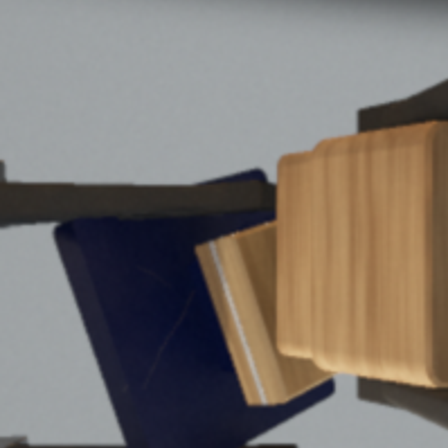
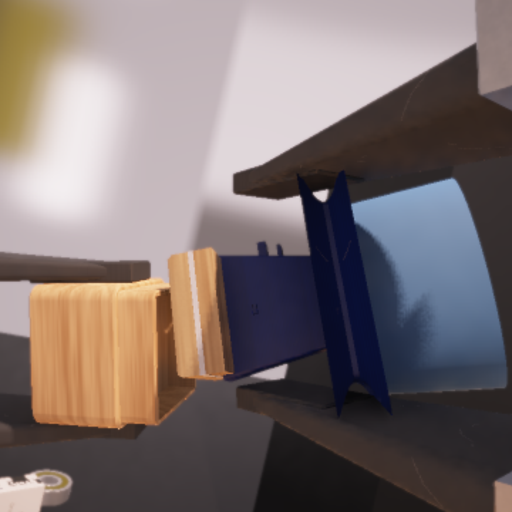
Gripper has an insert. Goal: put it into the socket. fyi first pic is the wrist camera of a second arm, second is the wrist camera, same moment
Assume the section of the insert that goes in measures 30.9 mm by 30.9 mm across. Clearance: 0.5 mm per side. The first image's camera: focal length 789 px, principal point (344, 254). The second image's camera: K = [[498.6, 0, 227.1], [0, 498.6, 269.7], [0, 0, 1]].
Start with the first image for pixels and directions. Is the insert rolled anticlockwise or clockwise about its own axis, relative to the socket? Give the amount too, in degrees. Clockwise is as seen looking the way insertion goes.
clockwise, 16°
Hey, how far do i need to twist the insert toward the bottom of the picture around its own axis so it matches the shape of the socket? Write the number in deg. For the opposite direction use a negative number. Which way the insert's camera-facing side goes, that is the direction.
-16
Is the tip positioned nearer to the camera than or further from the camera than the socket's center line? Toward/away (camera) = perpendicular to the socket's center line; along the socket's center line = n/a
nearer
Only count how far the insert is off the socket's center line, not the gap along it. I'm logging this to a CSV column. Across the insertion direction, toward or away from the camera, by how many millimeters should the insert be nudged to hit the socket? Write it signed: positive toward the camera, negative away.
-2
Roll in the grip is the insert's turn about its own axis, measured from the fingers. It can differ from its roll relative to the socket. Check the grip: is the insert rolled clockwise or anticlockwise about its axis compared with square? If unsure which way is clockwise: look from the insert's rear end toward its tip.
clockwise
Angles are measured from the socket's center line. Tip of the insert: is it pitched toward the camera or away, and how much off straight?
Toward, 3°
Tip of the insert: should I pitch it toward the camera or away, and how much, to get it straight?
Away, 3°
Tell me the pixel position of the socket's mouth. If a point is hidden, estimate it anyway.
(348, 254)
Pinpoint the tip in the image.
(322, 293)
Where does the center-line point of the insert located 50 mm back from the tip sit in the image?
(186, 320)
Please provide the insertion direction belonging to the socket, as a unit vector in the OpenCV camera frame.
[0.70, 0.00, -0.72]
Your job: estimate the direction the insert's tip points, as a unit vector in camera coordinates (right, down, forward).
[0.65, -0.16, -0.74]
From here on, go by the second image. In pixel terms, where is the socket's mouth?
(177, 346)
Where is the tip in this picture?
(189, 323)
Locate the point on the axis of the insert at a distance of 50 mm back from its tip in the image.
(374, 294)
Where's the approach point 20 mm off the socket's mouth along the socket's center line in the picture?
(246, 349)
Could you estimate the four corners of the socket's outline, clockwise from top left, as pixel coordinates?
(156, 296), (193, 287), (195, 387), (158, 420)
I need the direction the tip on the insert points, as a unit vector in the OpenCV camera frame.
[-0.97, 0.17, 0.19]
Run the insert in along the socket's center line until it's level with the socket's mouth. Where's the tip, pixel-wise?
(174, 322)
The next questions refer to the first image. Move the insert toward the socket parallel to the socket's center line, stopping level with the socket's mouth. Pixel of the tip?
(338, 293)
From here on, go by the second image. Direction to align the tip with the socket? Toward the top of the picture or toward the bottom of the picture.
down
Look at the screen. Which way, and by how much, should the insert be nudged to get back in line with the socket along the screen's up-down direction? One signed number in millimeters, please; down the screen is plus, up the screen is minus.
+7 mm
